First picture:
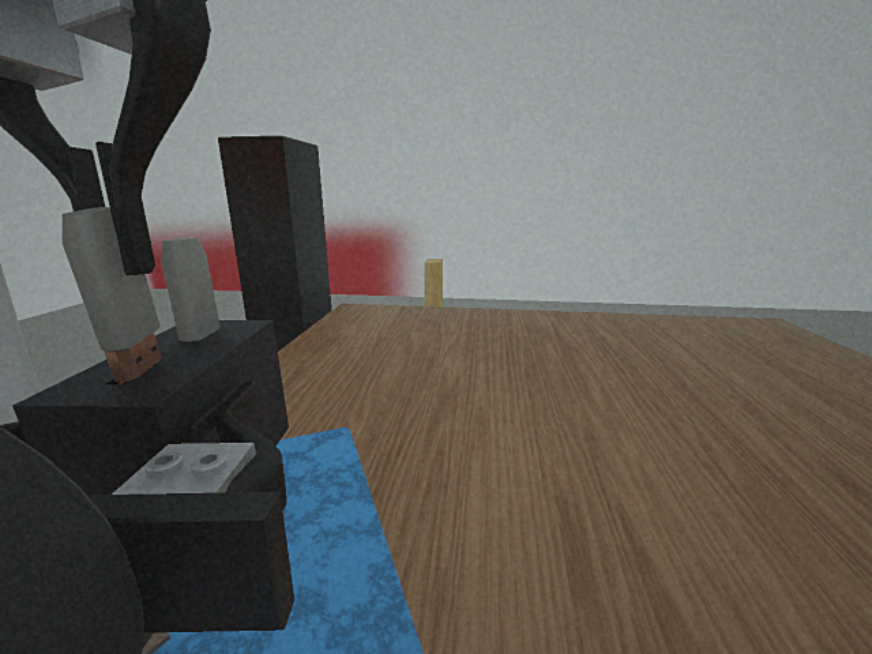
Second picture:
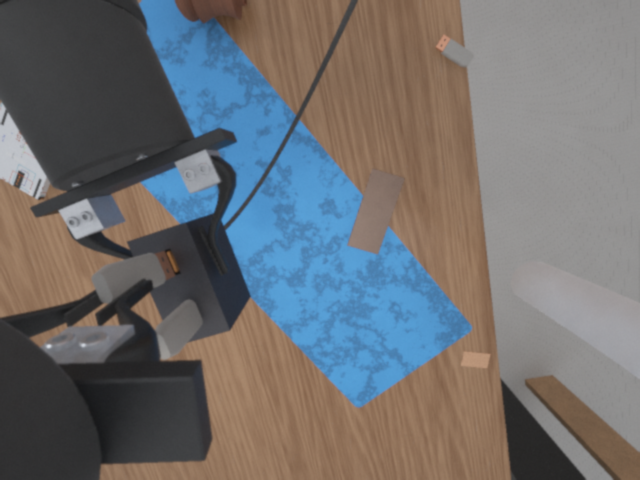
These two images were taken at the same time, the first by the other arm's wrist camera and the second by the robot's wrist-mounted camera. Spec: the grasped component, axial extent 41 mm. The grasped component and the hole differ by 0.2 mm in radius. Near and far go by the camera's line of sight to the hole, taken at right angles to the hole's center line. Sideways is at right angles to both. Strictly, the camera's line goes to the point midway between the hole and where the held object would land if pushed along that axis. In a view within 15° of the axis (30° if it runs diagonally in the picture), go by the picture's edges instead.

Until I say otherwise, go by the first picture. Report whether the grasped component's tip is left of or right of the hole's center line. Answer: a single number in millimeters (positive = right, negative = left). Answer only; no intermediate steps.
1.9
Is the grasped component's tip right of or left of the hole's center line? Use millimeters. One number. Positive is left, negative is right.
-1.9
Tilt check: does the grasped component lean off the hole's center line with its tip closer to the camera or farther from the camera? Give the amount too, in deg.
Farther, 5.5°
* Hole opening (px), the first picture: (134, 372)
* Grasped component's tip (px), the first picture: (142, 368)
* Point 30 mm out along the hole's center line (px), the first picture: (103, 260)
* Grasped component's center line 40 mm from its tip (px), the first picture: (92, 214)
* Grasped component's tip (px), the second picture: (166, 264)
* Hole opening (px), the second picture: (171, 262)
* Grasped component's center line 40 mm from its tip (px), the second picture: (103, 287)
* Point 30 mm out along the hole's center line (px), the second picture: (134, 283)
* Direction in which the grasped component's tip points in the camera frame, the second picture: [0.09, -0.12, 0.99]
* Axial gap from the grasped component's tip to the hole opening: 1.1 mm
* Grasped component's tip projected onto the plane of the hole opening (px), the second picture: (167, 264)
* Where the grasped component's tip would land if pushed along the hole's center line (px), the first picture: (143, 372)
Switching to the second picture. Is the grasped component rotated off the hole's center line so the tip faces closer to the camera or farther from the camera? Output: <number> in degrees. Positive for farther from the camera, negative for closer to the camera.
-0.9
